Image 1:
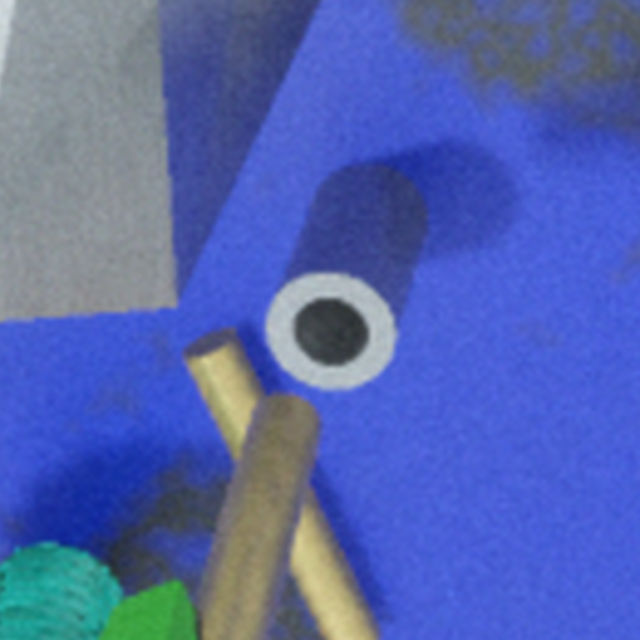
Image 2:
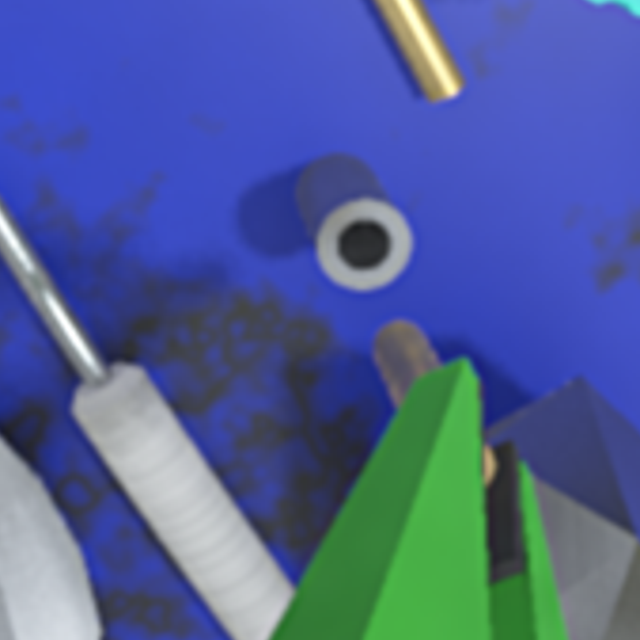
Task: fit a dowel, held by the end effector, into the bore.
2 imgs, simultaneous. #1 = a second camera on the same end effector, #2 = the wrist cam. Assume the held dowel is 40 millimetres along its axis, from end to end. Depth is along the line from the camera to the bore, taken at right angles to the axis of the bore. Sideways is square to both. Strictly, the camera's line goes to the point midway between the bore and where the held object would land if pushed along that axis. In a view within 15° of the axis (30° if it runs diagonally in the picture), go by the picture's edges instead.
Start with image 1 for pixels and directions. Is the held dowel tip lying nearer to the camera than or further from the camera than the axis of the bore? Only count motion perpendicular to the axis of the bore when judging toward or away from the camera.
Nearer
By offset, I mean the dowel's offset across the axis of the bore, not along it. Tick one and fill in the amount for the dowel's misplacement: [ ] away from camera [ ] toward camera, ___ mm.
Toward camera, 4 mm
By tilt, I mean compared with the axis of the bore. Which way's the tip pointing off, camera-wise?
Toward the camera.
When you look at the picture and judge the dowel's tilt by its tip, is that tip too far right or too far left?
The tip is too far left.
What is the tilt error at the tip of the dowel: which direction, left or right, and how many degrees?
Left, 2°
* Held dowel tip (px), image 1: (286, 424)
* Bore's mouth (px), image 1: (330, 331)
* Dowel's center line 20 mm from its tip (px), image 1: (248, 560)
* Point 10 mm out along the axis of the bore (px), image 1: (313, 381)
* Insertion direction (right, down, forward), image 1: [0.19, -0.53, 0.82]
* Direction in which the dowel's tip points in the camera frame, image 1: [0.17, -0.58, 0.79]
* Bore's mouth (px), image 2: (364, 245)
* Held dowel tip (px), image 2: (399, 346)
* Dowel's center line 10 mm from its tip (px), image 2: (412, 372)
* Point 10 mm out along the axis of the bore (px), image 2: (376, 268)
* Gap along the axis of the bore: 26 mm
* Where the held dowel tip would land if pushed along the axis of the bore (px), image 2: (365, 277)
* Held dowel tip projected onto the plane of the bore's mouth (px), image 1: (333, 289)
